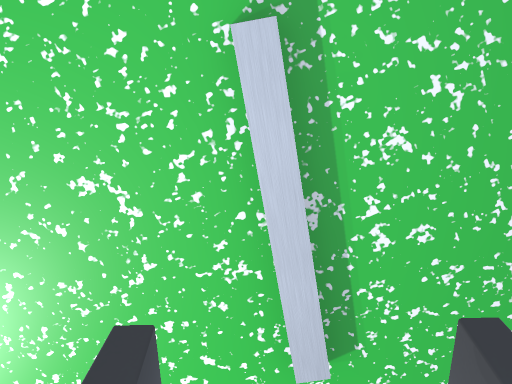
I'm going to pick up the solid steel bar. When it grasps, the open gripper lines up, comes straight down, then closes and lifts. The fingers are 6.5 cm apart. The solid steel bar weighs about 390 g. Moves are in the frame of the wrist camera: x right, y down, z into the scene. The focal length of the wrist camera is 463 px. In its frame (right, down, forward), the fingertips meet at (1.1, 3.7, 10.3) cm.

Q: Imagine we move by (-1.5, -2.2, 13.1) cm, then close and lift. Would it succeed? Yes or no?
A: Yes

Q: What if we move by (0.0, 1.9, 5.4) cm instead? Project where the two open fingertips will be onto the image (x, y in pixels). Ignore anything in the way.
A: (192, 360) and (384, 355)

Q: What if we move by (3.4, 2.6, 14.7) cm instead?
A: (278, 310) and (398, 308)

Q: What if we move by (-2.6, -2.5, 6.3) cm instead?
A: (122, 229) and (304, 225)

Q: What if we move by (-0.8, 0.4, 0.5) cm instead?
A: (131, 371) and (410, 366)
